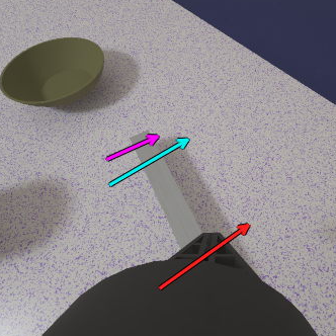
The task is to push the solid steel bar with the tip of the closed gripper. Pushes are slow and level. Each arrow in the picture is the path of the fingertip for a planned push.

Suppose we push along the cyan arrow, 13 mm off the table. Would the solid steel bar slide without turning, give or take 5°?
No
